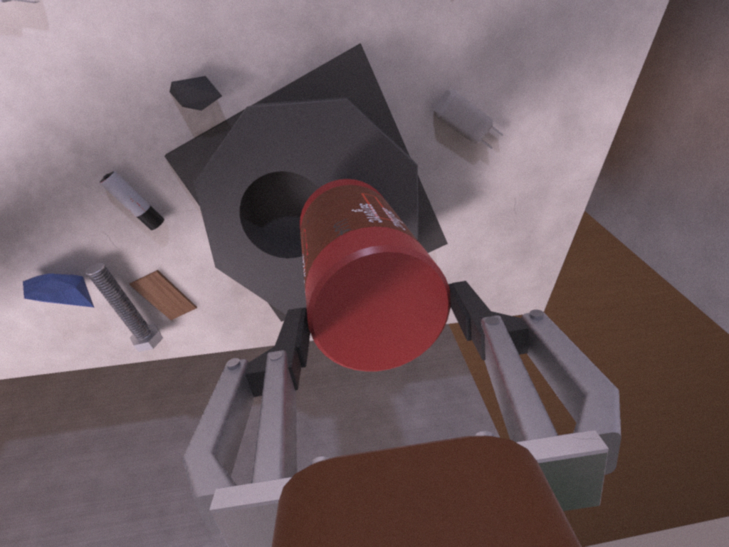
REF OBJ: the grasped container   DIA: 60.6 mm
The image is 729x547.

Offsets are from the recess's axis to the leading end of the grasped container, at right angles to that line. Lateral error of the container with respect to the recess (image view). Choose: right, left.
Right

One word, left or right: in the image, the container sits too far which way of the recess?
right

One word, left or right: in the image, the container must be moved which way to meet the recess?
left

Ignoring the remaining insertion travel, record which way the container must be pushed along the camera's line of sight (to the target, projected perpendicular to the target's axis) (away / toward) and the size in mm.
Away, 10.5 mm

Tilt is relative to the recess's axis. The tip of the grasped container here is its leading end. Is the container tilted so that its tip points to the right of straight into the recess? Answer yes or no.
no

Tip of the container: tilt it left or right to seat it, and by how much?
Right by 7°

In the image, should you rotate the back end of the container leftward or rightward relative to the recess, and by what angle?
Leftward, 7°
